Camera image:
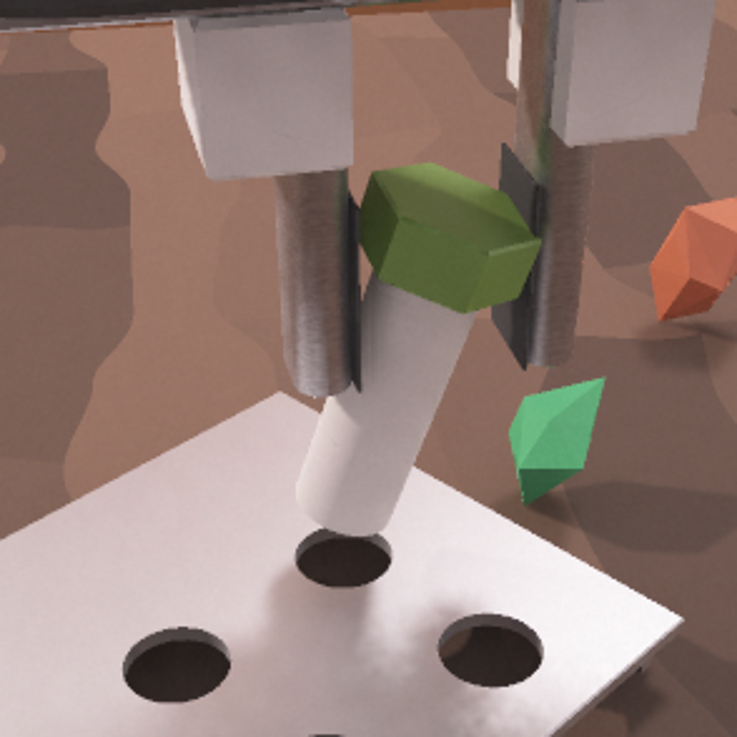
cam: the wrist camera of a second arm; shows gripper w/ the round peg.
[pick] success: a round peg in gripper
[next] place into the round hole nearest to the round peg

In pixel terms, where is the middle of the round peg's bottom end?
[343, 502]

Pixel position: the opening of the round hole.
[343, 555]

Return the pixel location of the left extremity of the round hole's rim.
[294, 556]

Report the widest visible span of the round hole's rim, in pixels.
98 px

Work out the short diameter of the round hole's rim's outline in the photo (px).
63 px

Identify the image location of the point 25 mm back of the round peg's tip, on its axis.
[389, 383]

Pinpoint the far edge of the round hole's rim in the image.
[343, 524]

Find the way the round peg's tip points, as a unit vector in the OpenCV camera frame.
[-0.32, 0.72, 0.62]

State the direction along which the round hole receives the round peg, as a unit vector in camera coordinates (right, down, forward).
[-0.01, 0.75, 0.66]

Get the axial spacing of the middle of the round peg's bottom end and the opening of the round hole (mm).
11.7 mm

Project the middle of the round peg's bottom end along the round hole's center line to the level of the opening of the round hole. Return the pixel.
[344, 555]

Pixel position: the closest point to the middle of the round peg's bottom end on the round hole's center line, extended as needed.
[342, 503]
